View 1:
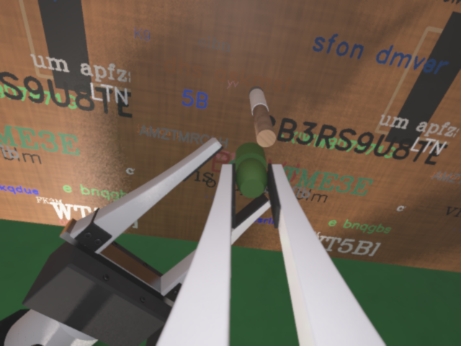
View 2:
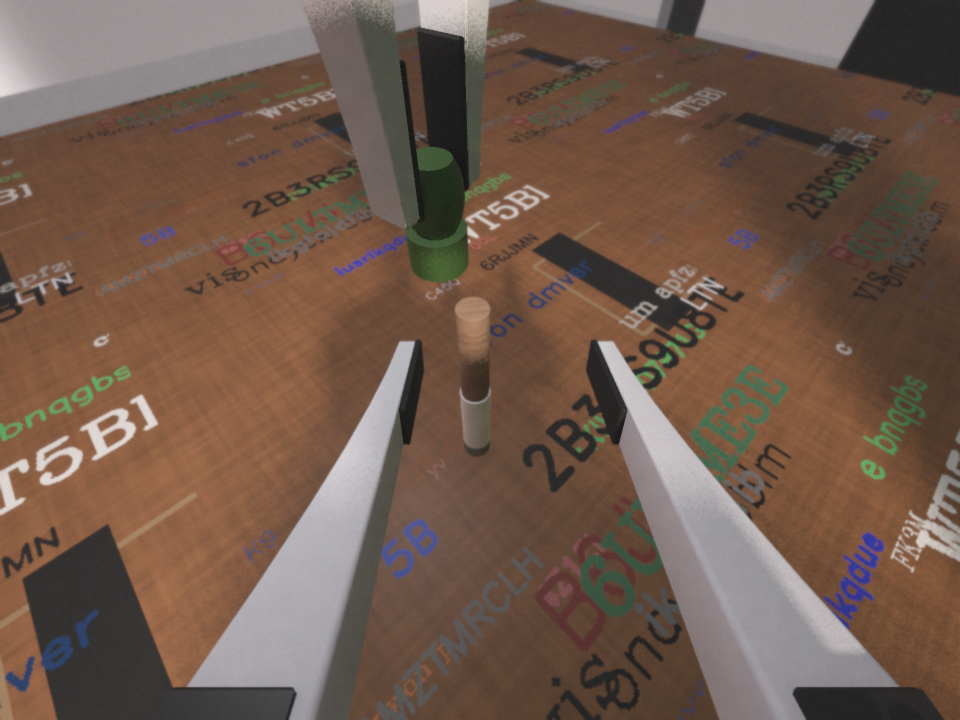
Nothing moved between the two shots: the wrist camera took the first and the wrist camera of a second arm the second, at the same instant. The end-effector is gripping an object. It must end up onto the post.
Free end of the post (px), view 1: [266, 138]
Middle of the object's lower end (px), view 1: [250, 155]
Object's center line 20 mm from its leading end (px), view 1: [251, 173]
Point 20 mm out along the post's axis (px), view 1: [269, 151]
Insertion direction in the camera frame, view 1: [0.00, -0.55, 0.83]
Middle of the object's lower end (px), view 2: [439, 263]
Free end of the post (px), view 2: [472, 308]
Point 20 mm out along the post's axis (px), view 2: [471, 268]
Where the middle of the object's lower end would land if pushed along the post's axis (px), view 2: [446, 326]
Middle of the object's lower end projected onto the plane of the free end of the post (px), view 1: [248, 135]

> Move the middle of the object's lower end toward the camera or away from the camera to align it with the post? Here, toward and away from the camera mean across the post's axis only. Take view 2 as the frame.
Away

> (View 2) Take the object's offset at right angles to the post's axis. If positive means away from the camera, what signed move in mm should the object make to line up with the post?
+8 mm

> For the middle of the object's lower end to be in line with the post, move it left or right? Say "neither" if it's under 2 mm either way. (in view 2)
Right

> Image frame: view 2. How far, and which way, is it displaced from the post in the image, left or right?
11 mm left

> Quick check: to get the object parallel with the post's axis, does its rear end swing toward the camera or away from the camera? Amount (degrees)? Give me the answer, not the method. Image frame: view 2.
Away, 1.3°

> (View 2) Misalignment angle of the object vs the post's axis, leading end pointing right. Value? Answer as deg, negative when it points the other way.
-0.2

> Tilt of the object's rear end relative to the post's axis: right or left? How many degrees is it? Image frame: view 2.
Right, 0.2°
